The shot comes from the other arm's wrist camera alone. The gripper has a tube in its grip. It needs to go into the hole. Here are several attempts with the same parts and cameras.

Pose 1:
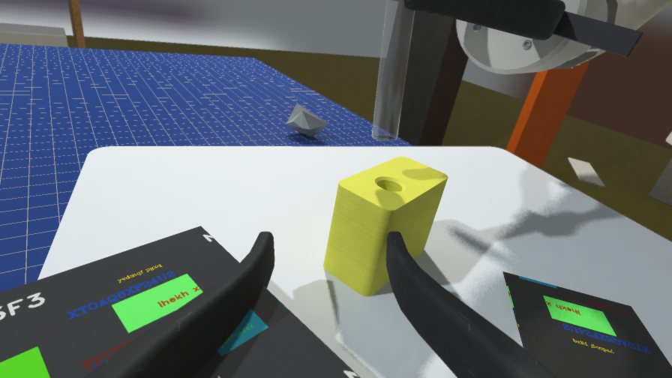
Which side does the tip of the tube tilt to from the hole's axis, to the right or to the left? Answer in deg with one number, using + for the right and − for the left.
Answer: 6.0
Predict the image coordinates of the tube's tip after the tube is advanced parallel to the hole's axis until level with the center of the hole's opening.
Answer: [375, 176]
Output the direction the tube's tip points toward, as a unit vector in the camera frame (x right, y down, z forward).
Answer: [-0.08, 0.92, 0.37]
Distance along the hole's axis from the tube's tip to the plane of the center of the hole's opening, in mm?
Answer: 18.6 mm

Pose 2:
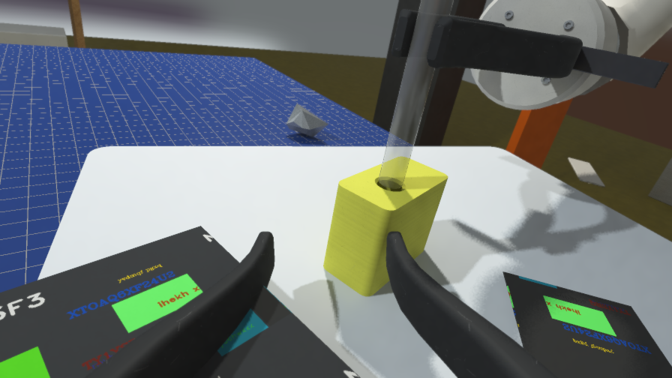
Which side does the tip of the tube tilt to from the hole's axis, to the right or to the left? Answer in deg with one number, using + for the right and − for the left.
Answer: 0.0
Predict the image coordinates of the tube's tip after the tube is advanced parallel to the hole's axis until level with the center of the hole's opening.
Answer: [390, 183]
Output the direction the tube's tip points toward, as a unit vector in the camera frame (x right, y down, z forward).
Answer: [-0.16, 0.88, 0.45]
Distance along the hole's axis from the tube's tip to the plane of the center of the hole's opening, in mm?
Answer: 0.1 mm

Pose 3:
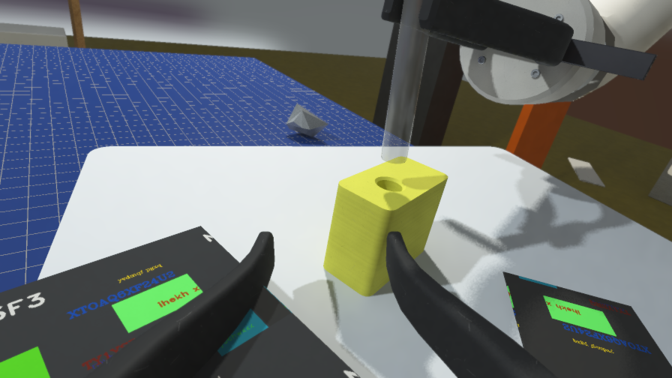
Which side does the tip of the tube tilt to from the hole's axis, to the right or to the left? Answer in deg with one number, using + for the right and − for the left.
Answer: 4.7
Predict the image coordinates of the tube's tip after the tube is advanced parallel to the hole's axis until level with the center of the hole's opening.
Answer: [387, 185]
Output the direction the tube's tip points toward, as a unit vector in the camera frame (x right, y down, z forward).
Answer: [-0.10, 0.92, 0.39]
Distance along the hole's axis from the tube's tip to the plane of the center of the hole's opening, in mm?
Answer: 12.4 mm

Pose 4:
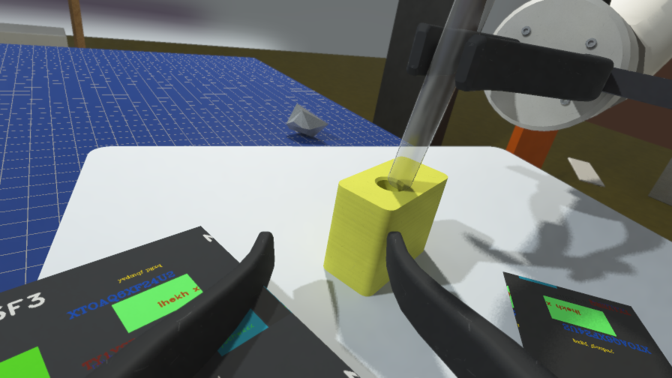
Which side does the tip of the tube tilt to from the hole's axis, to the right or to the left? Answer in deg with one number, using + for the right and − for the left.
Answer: -5.4
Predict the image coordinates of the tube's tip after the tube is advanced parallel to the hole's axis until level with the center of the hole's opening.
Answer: [398, 184]
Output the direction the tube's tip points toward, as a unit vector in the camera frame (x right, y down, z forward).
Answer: [-0.18, 0.70, 0.69]
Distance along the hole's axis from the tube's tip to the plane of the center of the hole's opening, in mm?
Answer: 1.7 mm

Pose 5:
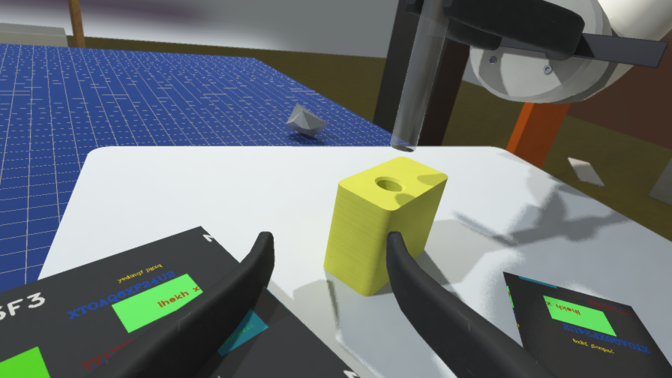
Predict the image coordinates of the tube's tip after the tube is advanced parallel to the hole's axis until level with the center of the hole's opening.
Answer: [393, 182]
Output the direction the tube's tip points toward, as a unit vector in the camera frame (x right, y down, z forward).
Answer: [-0.18, 0.92, 0.34]
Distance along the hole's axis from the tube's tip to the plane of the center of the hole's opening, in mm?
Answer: 16.6 mm

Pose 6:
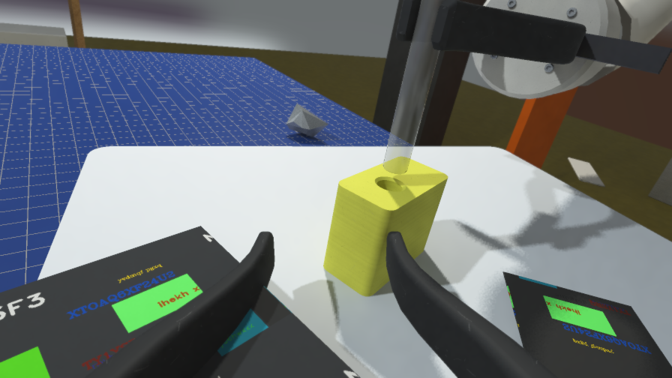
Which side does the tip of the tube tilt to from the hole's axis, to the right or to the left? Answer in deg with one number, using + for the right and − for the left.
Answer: 0.3
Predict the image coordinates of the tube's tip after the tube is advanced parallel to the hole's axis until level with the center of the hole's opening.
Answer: [391, 180]
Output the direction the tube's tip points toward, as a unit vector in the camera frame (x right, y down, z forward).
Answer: [-0.16, 0.88, 0.45]
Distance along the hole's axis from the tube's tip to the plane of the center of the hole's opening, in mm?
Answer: 5.9 mm

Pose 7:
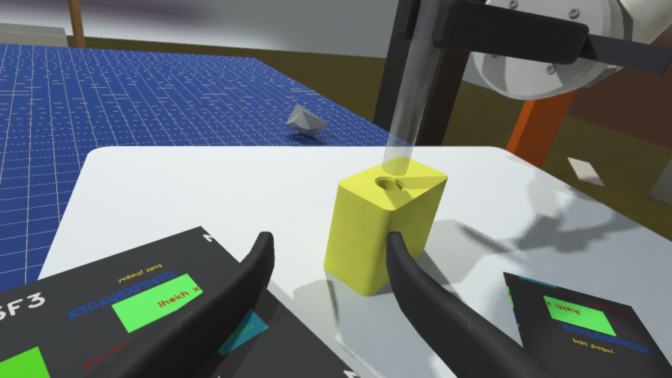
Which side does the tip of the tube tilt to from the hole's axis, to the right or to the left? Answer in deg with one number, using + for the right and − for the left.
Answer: 0.0
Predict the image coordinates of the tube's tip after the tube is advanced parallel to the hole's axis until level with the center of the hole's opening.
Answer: [390, 183]
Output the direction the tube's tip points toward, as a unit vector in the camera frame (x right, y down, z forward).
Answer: [-0.16, 0.88, 0.45]
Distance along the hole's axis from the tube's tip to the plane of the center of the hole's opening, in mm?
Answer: 6.6 mm

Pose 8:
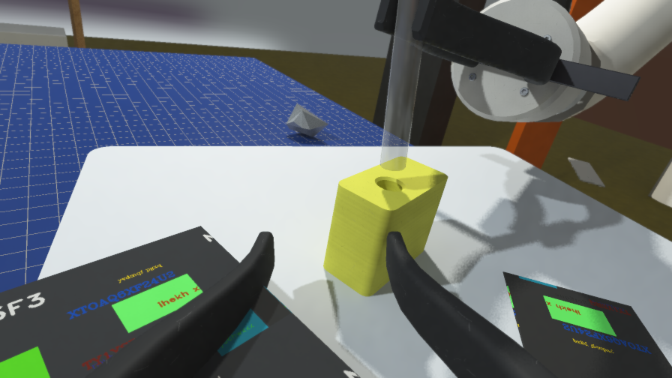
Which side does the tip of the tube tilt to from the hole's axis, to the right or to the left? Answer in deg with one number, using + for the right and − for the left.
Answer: 6.6
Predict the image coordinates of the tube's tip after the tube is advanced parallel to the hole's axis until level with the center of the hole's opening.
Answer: [387, 184]
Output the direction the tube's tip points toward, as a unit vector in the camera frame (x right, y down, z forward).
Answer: [-0.07, 0.92, 0.38]
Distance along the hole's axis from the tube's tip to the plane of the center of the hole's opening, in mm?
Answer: 8.9 mm
